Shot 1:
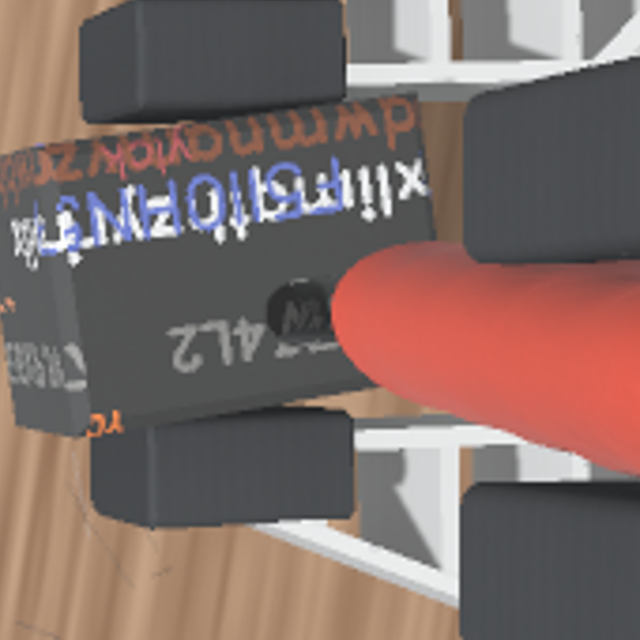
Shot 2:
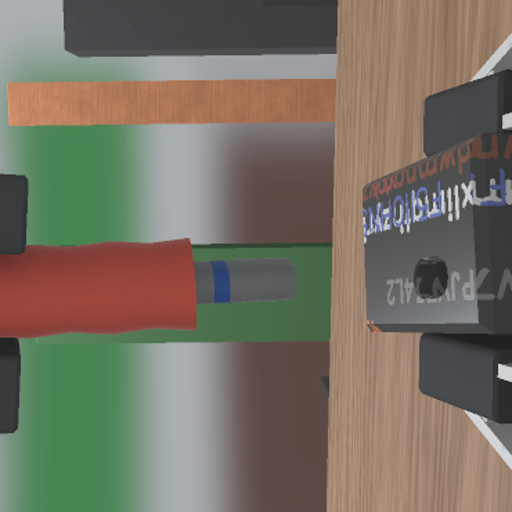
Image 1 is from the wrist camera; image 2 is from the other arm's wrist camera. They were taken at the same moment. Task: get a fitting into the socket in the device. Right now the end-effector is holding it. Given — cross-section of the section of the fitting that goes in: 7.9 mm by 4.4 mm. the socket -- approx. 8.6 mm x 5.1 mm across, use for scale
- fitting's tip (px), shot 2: [291, 278]
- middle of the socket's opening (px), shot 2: [430, 277]
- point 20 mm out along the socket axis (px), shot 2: [287, 276]
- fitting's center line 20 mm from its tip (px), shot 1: [492, 336]
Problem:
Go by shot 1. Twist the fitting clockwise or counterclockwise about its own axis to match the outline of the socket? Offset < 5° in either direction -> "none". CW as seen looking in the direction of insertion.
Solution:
counterclockwise
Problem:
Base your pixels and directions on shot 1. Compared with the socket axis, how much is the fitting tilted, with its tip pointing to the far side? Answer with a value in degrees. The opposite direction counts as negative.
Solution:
8
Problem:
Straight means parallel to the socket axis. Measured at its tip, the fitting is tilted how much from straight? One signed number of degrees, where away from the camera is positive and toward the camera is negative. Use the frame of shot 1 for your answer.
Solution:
+8°
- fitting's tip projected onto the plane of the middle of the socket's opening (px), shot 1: [294, 315]
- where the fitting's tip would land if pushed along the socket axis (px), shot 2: [423, 279]
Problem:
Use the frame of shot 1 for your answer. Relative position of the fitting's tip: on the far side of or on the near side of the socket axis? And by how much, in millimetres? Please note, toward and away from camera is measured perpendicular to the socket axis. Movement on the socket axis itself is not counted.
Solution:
1.9 mm to the near side
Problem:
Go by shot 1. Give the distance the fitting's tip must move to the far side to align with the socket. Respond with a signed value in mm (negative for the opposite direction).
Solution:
1.9
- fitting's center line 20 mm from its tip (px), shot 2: [140, 285]
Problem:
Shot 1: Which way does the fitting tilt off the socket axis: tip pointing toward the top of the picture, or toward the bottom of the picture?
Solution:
up
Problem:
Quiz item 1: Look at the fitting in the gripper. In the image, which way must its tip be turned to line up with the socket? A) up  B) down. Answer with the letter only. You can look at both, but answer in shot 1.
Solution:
B
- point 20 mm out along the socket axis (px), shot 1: [426, 310]
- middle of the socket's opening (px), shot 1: [316, 310]
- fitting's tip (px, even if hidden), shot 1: [395, 315]
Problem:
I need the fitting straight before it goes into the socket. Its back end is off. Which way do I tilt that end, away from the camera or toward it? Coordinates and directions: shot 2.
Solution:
Toward the camera.
